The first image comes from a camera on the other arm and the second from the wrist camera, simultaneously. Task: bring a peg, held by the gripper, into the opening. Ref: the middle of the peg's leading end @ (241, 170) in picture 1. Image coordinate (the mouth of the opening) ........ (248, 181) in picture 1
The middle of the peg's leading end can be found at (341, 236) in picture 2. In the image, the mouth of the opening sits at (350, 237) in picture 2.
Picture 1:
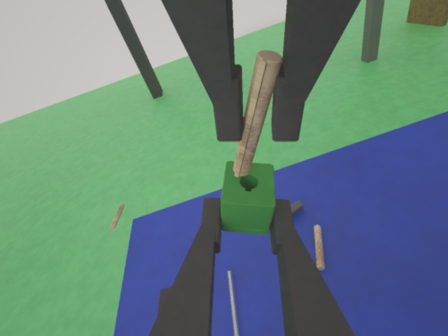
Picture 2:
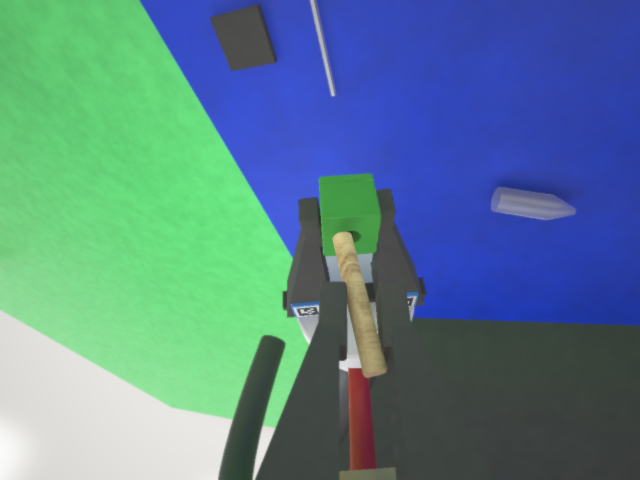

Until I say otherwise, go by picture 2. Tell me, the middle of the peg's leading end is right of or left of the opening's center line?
Left
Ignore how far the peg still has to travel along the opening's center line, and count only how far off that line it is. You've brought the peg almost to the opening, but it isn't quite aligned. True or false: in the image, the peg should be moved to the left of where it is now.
False
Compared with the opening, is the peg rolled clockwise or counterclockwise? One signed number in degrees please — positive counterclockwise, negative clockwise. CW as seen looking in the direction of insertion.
-25
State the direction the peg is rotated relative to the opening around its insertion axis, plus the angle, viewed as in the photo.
clockwise, 25°
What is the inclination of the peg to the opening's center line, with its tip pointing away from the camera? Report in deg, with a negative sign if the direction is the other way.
-4
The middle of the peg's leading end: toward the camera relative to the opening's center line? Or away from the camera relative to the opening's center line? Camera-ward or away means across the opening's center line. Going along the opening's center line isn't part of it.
Toward
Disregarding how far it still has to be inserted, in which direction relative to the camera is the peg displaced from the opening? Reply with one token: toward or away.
toward
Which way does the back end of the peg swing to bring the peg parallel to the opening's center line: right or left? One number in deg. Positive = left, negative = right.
6
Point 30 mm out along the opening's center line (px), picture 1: (255, 123)
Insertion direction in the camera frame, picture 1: [0.00, 0.70, 0.72]
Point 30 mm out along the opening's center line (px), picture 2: (360, 307)
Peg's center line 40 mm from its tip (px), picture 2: (367, 340)
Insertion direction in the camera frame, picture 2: [-0.05, -0.79, 0.61]
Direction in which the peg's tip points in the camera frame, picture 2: [-0.16, -0.81, 0.56]
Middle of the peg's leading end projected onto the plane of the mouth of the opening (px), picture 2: (341, 231)
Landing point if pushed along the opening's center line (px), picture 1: (241, 174)
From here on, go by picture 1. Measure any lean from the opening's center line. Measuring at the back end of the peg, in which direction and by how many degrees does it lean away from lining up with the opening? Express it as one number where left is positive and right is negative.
-6°
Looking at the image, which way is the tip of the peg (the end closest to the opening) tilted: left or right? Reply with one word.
left
